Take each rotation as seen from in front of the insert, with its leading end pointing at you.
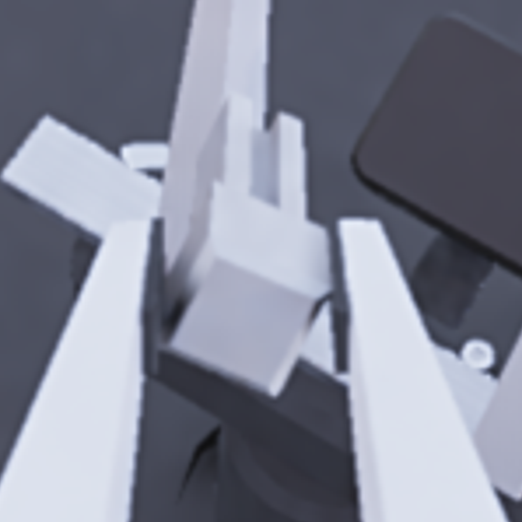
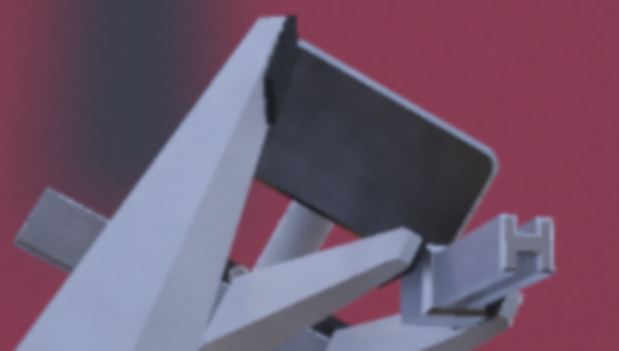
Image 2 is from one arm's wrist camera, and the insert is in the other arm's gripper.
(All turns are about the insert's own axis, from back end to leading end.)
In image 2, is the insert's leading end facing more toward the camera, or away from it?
toward
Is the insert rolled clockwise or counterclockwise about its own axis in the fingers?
counterclockwise
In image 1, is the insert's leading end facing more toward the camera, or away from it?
away
